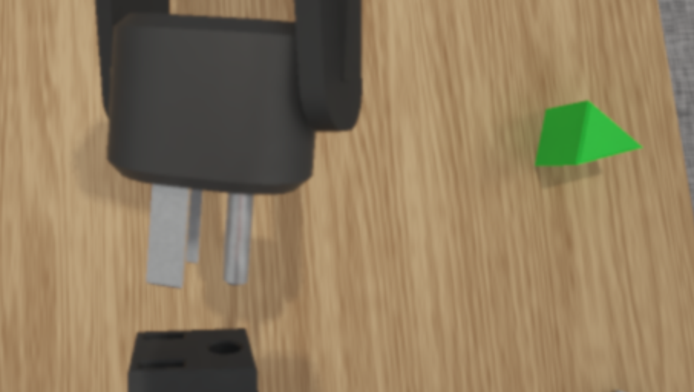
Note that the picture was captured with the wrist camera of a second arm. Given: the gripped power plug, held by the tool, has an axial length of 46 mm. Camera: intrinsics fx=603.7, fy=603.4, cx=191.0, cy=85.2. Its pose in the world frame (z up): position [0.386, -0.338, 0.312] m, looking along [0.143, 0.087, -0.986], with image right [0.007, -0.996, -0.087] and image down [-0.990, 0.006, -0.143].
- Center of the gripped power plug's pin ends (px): (202, 276)
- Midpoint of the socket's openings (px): (191, 347)
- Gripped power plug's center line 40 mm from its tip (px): (217, 52)
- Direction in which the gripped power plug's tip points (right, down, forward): [-0.07, 1.00, 0.05]
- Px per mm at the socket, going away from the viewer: 2.2
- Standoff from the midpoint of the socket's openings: 13 mm
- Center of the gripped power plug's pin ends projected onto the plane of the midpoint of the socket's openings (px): (204, 349)

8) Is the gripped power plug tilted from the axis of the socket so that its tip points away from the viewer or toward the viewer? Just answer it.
Away

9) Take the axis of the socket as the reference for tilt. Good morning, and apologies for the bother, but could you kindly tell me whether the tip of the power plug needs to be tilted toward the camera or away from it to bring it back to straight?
Toward

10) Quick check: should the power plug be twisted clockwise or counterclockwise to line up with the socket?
counterclockwise

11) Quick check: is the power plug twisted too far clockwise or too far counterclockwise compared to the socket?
clockwise

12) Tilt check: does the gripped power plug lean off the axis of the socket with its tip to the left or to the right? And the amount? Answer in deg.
Left, 5.5°

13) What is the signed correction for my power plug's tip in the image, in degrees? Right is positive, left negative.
5.5°

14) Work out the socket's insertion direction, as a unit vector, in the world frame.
[-0.99, -0.03, -0.10]

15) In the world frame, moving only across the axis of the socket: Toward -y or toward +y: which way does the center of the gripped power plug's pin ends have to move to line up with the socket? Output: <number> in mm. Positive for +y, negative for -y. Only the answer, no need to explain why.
2

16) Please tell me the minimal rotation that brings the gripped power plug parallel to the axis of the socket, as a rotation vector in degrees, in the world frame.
[-1, 5, 6]
